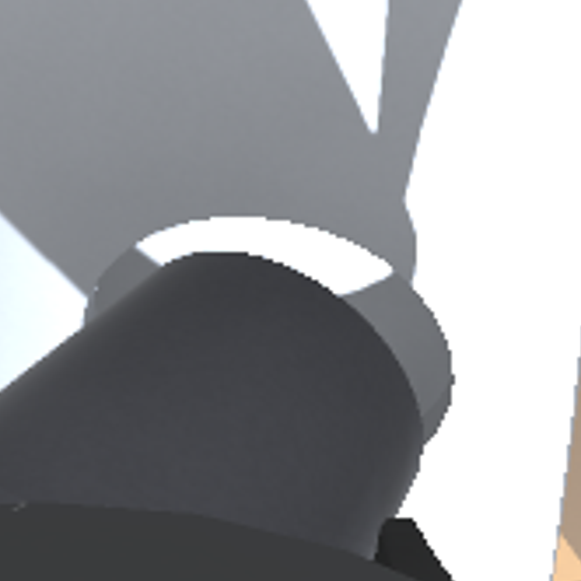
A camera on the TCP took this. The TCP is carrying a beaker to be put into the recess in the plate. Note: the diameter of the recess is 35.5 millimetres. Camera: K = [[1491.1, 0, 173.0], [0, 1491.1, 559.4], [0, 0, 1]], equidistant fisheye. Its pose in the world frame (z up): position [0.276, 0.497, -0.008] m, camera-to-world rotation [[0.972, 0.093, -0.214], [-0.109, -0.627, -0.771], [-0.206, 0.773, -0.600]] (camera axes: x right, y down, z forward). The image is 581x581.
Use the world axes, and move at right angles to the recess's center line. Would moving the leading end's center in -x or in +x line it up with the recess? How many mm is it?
1.9 mm -x
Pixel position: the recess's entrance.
[265, 366]
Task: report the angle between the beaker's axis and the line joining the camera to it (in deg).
49
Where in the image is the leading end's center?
[270, 394]
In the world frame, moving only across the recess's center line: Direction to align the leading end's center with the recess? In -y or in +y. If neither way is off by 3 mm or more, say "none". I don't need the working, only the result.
-y
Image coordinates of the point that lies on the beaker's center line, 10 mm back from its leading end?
[212, 463]
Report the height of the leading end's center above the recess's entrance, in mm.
7.3
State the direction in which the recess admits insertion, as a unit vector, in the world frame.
[0.00, 0.00, -1.00]
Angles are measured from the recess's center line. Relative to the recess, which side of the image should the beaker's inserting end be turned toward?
Left
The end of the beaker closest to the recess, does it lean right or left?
It leans right.
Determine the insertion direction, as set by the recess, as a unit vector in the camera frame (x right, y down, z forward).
[0.21, -0.77, 0.60]
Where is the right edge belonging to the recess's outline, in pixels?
[448, 411]
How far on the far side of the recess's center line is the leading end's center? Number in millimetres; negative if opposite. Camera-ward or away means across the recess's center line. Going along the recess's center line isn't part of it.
-4.1
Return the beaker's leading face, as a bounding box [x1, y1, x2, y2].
[128, 250, 422, 525]
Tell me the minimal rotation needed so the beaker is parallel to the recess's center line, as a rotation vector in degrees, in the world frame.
[5, 20, 0]
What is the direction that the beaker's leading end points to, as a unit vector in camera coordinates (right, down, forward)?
[0.53, -0.64, 0.55]
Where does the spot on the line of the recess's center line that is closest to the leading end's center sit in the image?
[251, 422]
